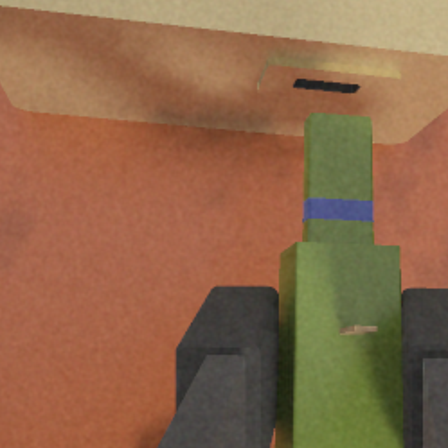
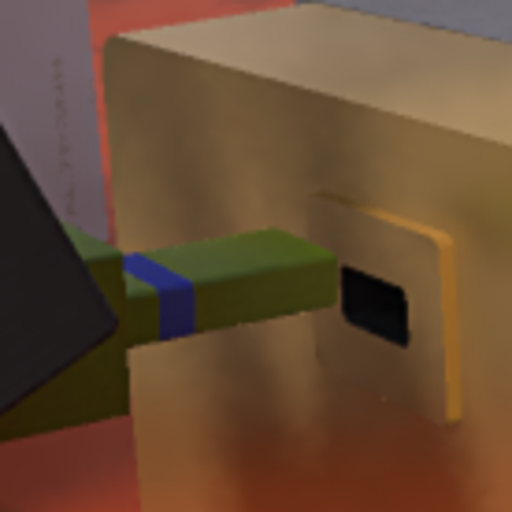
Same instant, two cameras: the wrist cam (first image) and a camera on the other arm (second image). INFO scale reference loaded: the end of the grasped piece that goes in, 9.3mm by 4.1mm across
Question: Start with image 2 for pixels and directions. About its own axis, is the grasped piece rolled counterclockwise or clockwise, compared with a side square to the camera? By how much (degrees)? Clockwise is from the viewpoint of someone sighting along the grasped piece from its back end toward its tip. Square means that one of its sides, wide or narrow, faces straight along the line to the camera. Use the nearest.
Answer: clockwise, 19.6°
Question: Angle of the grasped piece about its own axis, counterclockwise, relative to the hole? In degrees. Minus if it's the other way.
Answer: -2.4
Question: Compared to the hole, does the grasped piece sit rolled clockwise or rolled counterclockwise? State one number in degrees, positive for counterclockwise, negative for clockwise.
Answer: -2.4
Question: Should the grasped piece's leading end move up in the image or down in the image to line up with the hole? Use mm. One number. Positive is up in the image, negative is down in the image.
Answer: -4.1
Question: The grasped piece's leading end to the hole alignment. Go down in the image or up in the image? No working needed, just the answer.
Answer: down
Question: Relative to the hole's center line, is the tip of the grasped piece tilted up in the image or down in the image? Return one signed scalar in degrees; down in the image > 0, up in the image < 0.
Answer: 0.9
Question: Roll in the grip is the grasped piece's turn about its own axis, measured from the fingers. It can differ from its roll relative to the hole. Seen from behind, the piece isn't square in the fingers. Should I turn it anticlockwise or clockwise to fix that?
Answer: anticlockwise
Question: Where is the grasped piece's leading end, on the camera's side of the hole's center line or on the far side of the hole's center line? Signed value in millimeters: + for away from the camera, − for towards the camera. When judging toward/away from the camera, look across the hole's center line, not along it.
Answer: -2.5
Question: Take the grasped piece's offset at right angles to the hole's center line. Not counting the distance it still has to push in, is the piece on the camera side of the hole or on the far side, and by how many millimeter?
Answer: On the camera side, 2.5 mm.
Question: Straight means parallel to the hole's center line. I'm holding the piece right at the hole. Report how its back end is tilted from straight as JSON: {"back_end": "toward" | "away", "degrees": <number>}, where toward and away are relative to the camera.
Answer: {"back_end": "toward", "degrees": 2.3}
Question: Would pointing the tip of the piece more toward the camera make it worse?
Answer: No
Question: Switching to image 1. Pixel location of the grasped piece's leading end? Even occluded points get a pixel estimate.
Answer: (338, 118)
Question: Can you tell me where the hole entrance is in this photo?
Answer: (326, 86)
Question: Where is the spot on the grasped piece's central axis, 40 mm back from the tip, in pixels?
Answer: (338, 419)
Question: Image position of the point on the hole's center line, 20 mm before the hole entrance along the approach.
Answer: (320, 218)
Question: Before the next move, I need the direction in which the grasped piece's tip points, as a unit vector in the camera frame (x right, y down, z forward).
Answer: [0.00, -0.93, 0.38]
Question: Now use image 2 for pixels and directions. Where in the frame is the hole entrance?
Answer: (373, 305)
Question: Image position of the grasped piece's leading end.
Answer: (306, 265)
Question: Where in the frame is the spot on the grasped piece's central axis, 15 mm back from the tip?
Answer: (129, 300)
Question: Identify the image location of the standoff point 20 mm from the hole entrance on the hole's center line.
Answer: (140, 358)
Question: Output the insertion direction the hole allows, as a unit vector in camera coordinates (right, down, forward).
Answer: [0.89, -0.18, 0.41]
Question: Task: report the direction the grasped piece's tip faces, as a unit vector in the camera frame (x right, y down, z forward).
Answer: [0.88, -0.16, 0.44]
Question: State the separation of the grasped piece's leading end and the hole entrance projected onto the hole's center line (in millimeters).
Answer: 6.2 mm
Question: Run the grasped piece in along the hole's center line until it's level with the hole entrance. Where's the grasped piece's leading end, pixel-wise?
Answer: (377, 250)
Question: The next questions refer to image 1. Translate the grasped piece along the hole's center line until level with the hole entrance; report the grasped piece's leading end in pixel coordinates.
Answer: (339, 77)
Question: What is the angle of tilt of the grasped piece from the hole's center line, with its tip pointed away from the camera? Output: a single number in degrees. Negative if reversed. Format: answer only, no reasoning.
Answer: 1.2
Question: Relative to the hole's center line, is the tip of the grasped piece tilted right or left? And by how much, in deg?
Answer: left, 2.2°
